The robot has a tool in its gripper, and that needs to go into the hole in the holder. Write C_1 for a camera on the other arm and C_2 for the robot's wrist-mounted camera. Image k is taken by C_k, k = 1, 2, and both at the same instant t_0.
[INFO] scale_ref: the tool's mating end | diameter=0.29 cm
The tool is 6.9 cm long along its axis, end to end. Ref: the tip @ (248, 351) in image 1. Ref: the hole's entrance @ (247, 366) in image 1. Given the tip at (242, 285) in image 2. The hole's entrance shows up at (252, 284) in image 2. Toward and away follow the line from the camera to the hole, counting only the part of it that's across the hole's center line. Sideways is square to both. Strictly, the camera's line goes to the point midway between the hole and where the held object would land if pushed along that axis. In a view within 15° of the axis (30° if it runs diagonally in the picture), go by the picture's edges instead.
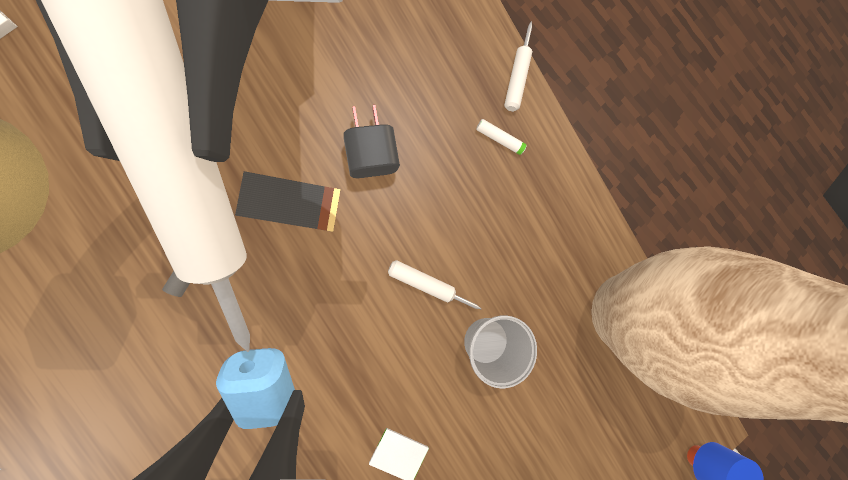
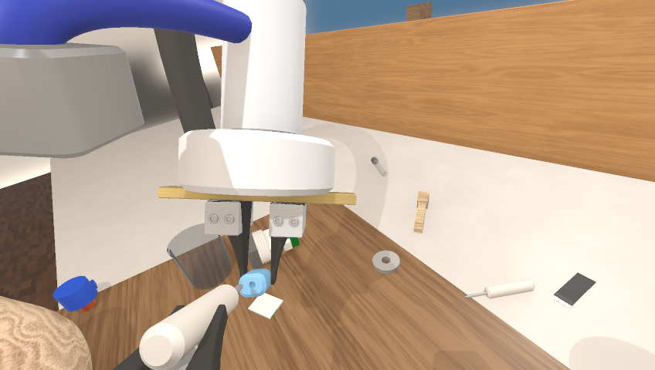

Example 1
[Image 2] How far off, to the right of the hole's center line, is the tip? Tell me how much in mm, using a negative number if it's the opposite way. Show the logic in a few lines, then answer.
Tip at (242, 285), hole at (252, 284)
Gap along the axis ≈ 7.5 mm
Pushed straight in, it lands at (246, 281)
Its miss has a component of 5.4 px to the left
Scale that way ≈ 1.95 px/mm
Offset = 5.4 / 1.95 = 2.8 mm
Final answer: -2.8
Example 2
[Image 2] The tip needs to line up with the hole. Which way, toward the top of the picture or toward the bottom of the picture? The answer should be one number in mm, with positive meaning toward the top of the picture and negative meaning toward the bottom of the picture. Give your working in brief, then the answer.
Tip at (242, 285), hole at (252, 284)
Gap along the axis ≈ 7.5 mm
Pushed straight in, it lands at (246, 281)
Its miss has a component of 3.3 px toward the top of the picture
Scale that way ≈ 2.0 px/mm
Offset = 3.3 / 2.0 = 1.6 mm
Final answer: -1.6
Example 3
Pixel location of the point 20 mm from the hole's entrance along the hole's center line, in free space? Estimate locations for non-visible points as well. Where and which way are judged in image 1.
(220, 303)
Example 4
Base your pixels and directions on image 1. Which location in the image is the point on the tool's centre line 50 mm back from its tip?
(151, 111)
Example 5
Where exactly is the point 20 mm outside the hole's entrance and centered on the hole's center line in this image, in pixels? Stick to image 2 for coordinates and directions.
(240, 295)
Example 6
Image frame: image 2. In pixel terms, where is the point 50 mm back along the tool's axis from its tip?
(194, 321)
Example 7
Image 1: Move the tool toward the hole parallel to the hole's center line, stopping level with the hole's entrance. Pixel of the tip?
(256, 372)
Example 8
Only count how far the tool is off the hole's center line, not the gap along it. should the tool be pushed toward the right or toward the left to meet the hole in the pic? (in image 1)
toward the left
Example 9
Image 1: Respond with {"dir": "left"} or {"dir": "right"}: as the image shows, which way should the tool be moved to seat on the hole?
{"dir": "left"}
